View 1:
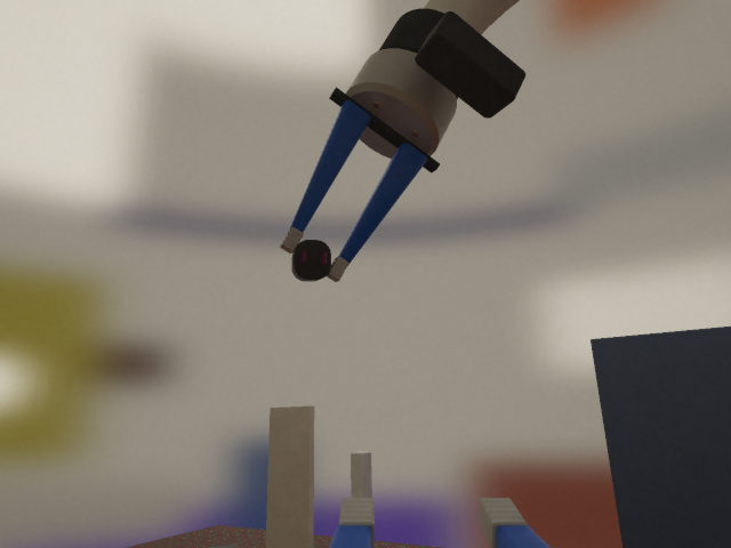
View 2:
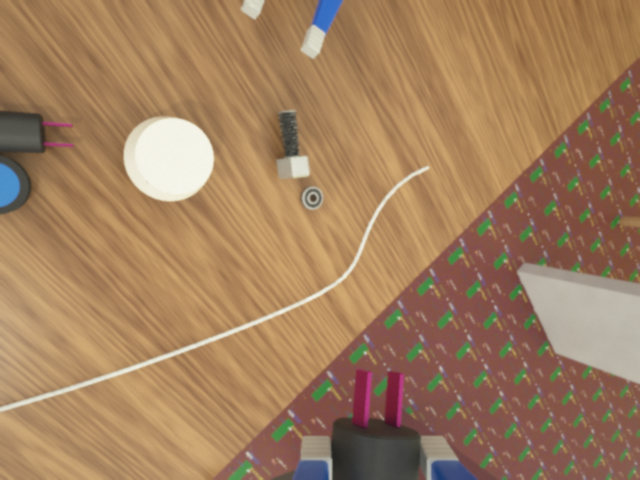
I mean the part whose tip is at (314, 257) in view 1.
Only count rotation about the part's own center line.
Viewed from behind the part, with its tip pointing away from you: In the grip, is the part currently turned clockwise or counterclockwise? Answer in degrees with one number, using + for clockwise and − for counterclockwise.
30
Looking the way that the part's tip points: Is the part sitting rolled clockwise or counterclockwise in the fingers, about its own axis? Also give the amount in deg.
30 degrees clockwise
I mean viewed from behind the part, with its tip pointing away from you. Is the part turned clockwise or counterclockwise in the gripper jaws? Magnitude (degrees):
30 degrees clockwise
